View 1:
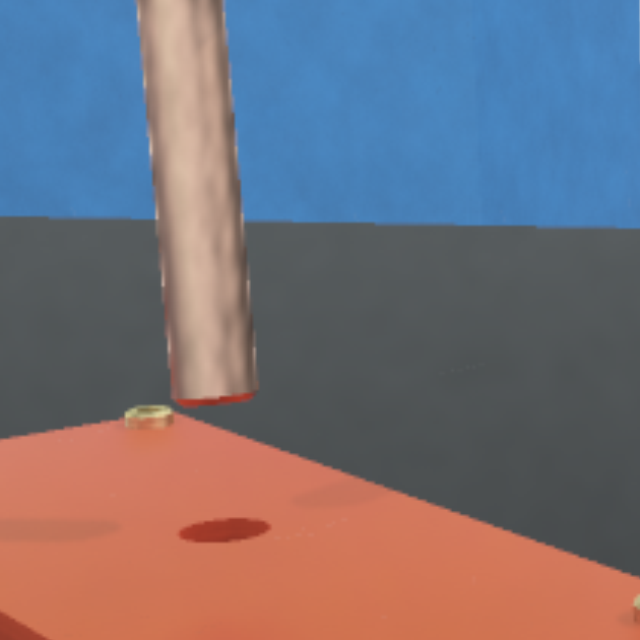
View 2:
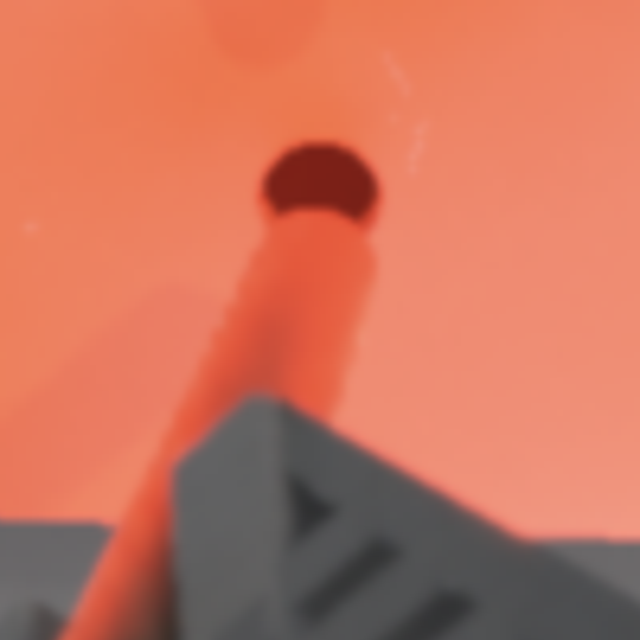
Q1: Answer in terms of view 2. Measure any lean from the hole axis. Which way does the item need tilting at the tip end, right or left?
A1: Left
